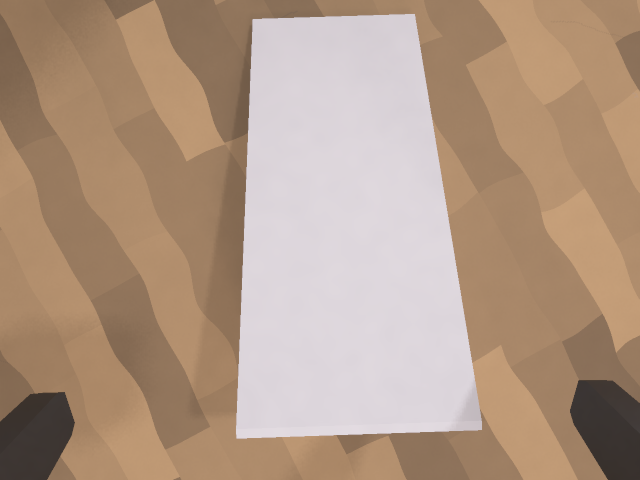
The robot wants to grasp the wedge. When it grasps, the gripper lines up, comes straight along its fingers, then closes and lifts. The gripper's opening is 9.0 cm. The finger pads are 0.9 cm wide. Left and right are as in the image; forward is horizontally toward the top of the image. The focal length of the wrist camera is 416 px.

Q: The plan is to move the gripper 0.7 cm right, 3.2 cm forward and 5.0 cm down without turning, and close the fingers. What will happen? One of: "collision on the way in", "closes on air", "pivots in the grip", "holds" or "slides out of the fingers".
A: holds

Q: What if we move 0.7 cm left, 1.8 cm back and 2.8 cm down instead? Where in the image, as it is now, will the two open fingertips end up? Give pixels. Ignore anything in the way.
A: (107, 440) and (475, 431)

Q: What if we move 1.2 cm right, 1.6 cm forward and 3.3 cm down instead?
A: (191, 299) and (540, 291)
